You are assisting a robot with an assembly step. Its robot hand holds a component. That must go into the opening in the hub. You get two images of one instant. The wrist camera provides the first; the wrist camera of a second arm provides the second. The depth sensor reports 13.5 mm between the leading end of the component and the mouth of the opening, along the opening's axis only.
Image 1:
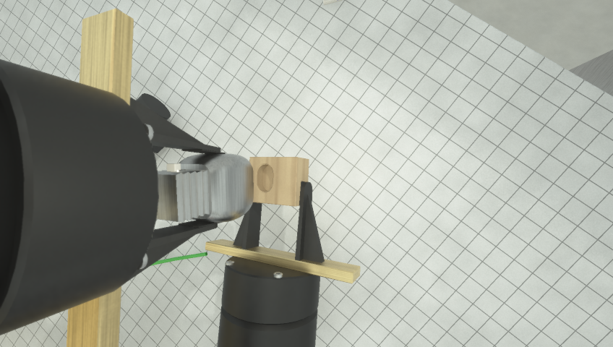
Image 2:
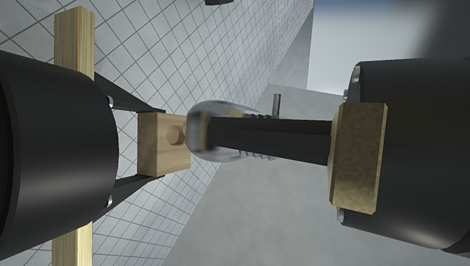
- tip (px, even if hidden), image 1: (244, 181)
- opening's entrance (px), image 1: (264, 178)
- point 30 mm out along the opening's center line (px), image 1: (230, 177)
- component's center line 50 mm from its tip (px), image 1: (170, 195)
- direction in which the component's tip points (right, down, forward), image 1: [0.36, -0.08, 0.93]
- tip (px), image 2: (192, 127)
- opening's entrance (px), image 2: (177, 134)
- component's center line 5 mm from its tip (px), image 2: (199, 128)
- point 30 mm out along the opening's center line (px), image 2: (219, 135)
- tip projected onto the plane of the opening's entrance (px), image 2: (175, 127)
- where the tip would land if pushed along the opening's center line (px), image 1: (258, 181)

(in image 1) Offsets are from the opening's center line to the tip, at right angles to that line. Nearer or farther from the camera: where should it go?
nearer

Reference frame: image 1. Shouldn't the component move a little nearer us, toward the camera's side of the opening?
Yes

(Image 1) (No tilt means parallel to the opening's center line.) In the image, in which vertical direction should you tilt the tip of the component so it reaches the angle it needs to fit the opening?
Down

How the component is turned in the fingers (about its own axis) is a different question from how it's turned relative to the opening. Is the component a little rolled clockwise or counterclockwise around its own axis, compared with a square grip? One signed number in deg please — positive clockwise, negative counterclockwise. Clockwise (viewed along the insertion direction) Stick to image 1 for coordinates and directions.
0

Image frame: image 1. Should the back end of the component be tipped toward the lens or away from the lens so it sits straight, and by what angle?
Away from the lens, 5°

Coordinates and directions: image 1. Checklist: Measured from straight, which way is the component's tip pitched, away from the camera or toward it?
The tip is pitched 5° away from the camera.
